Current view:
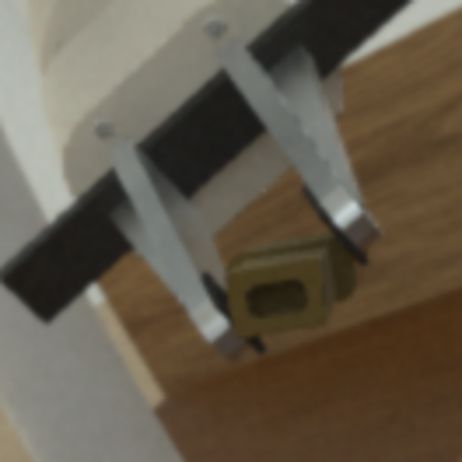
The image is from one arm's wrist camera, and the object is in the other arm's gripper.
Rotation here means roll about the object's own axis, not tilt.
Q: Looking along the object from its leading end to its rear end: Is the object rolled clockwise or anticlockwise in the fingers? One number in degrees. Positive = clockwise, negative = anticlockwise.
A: 31

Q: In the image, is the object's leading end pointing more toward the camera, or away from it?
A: Toward
